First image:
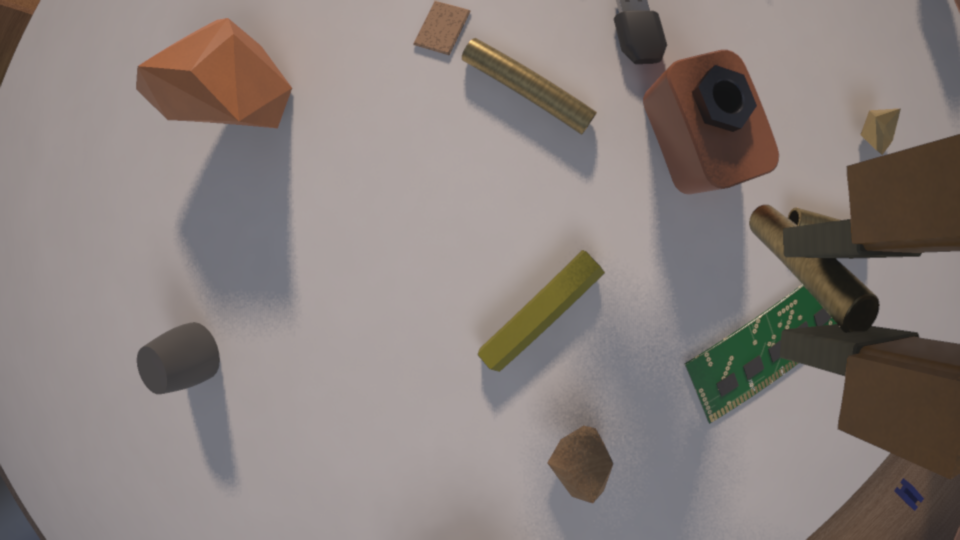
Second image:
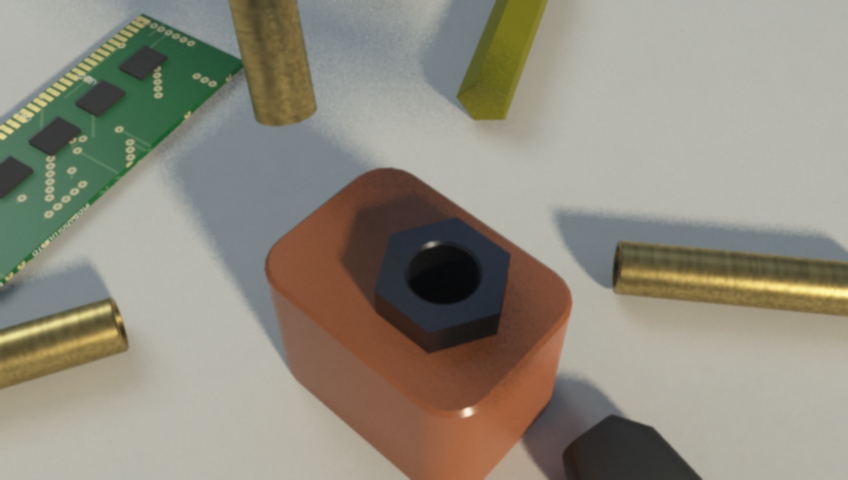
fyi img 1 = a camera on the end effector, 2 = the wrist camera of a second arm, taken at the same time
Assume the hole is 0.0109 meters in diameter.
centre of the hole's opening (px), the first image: [728, 96]
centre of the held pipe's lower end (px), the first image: [763, 220]
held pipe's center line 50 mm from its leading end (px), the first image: [853, 307]
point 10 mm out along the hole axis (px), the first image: [743, 87]
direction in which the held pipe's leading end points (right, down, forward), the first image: [0.16, -0.45, 0.88]
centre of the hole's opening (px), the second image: [443, 272]
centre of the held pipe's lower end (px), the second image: [286, 112]
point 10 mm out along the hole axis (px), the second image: [444, 231]
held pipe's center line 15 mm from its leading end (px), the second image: [268, 26]
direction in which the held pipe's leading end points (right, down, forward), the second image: [0.11, 0.84, 0.54]
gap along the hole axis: 3.5 mm
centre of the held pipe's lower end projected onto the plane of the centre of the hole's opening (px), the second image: [288, 127]
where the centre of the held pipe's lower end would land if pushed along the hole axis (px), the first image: [758, 220]
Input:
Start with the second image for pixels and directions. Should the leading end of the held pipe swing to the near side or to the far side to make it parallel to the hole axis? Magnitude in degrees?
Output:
far side, 21°
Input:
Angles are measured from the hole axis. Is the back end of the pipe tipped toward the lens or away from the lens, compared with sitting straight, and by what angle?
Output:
Away from the lens, 21°
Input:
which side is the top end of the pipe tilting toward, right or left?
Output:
left
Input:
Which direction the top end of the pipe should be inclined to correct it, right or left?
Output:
It should be inclined to the right.
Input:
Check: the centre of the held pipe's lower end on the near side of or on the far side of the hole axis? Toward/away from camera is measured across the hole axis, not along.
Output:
far side
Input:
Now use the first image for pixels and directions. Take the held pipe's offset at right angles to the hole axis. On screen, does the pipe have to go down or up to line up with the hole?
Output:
Up
